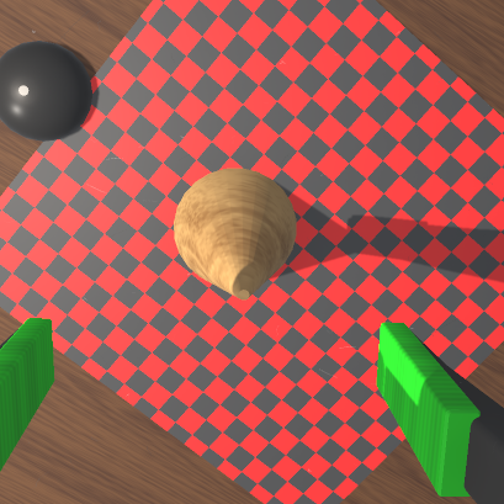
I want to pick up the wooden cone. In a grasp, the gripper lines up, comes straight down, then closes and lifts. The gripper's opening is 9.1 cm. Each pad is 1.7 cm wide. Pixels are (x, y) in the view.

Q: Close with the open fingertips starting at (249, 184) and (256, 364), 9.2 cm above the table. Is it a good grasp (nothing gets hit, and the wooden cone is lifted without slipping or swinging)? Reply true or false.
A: true
